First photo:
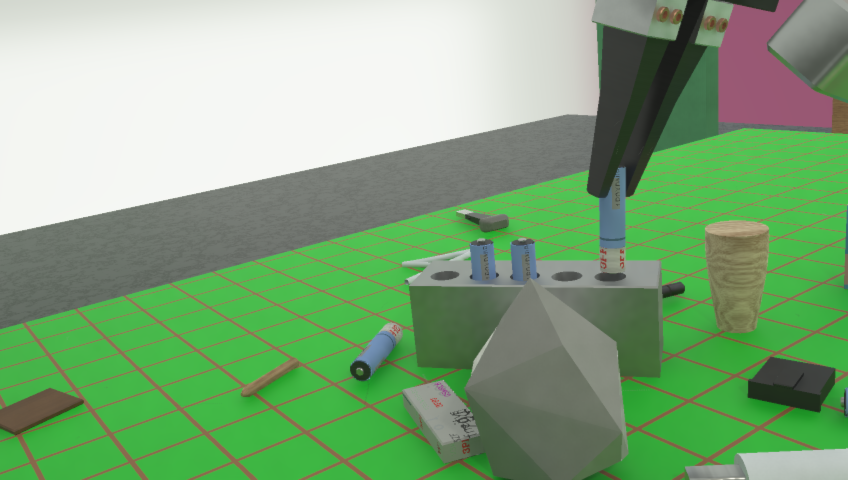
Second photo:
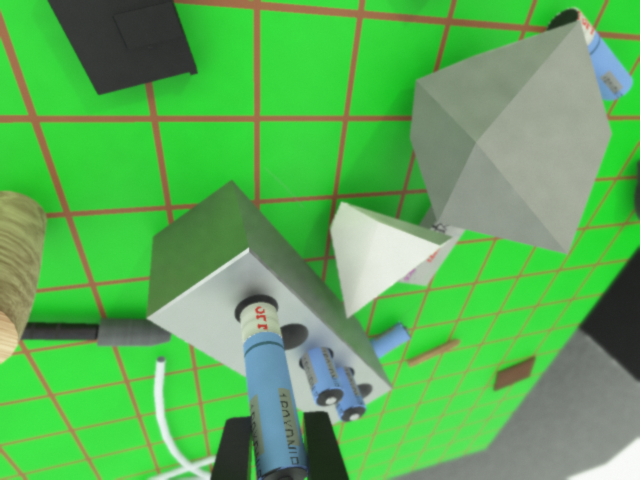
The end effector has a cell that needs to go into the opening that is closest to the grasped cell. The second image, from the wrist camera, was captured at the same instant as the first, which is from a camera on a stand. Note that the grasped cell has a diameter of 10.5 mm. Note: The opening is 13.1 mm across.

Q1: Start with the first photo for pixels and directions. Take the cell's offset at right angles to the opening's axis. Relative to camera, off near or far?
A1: Near

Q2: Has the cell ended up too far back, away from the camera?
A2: No

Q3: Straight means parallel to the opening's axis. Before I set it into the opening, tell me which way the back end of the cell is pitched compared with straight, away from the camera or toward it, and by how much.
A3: Away from the camera by 3°

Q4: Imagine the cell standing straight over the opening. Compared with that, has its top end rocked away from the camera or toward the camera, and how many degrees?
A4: Away from the camera, 3 degrees.

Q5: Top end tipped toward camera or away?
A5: away

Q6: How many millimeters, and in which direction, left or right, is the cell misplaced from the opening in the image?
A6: 1.1 mm, right

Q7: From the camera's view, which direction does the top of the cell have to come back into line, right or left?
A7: Left
